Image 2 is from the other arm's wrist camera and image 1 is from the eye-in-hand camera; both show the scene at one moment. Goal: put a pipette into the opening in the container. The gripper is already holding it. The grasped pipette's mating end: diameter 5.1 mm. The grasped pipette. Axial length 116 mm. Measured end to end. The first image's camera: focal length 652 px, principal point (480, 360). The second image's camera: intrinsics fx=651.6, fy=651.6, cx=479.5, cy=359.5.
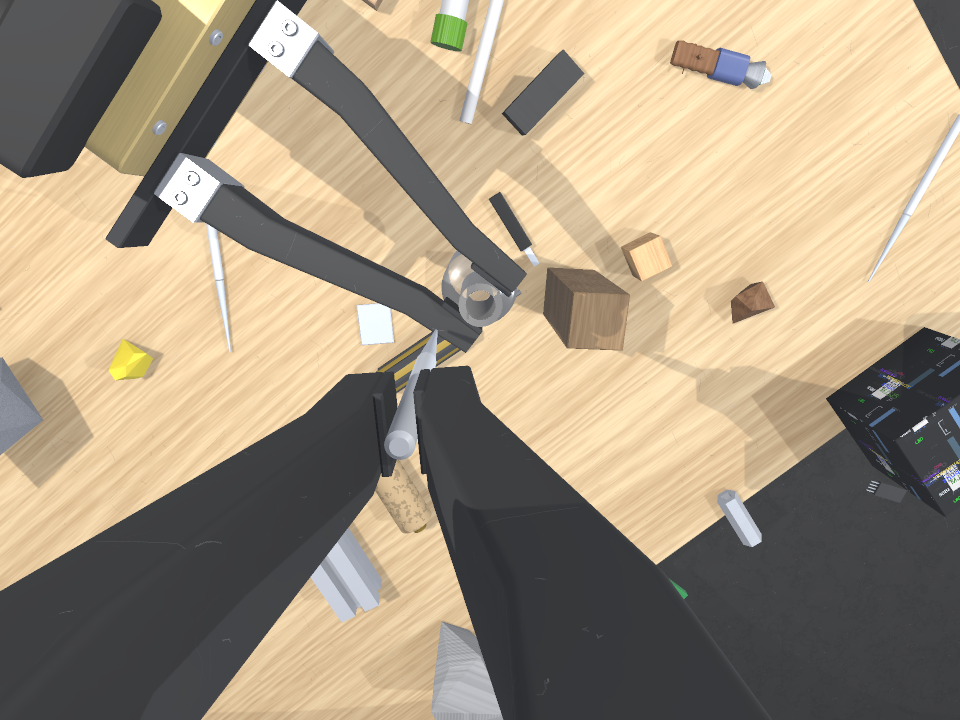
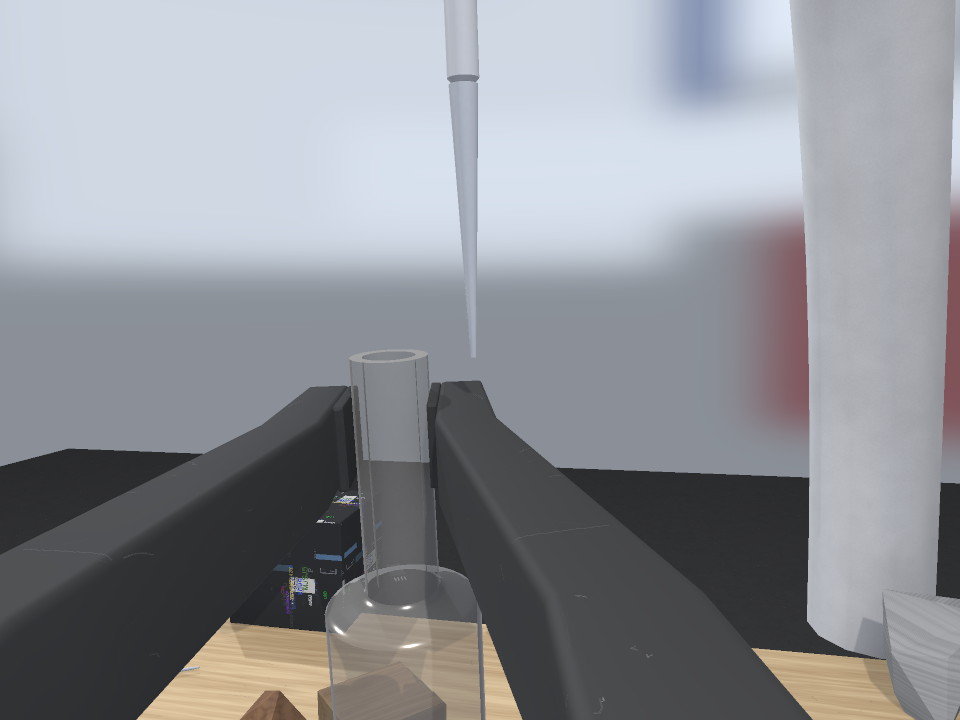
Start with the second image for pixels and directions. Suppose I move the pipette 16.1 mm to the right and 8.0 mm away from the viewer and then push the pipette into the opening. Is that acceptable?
Not yet. That move goes the wrong way. Shift the pipette 16.1 mm to the left and 8.0 mm away from the viewer. Then slide it straight in.
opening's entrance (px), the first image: (480, 305)
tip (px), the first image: (436, 330)
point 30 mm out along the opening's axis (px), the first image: (481, 319)
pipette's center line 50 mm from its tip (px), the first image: (425, 363)
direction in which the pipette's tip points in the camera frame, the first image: [-0.01, -0.22, 0.98]
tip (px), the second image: (473, 357)
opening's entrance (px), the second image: (388, 355)
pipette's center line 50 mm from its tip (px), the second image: (462, 70)
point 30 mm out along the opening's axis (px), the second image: (379, 198)
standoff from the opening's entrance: 0.3 mm
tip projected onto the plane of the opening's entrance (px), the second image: (473, 358)
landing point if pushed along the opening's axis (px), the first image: (436, 330)
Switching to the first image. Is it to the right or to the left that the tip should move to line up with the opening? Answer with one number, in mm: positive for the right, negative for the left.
15.6
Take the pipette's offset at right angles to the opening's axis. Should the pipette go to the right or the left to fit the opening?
It should go to the right.
